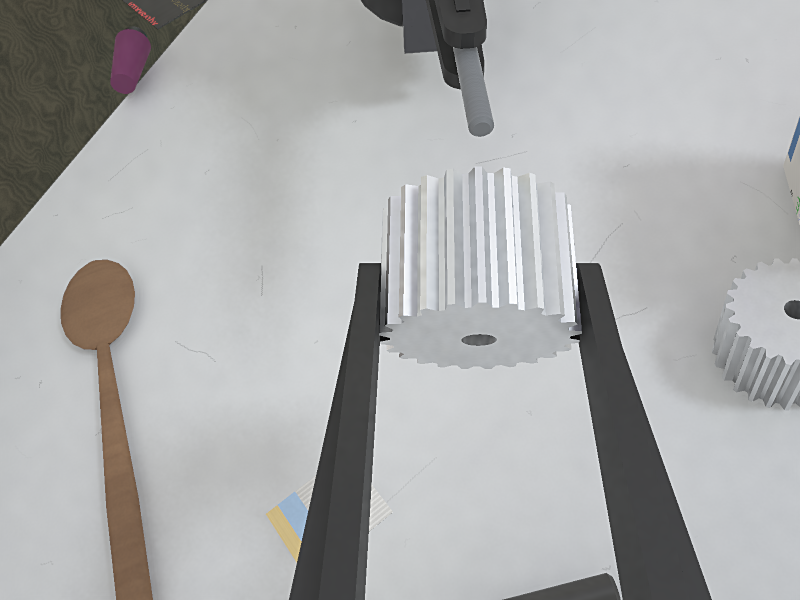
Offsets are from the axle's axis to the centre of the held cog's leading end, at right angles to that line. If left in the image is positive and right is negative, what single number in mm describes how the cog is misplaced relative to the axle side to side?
+4.2 mm
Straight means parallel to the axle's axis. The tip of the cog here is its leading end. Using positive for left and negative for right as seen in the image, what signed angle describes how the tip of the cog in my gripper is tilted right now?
-7.7°
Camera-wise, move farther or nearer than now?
Nearer
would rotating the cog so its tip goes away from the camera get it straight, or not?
yes
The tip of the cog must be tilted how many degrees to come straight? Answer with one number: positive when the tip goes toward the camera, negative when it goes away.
-13.8°
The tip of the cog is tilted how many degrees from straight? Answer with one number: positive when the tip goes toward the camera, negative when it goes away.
+13.8°
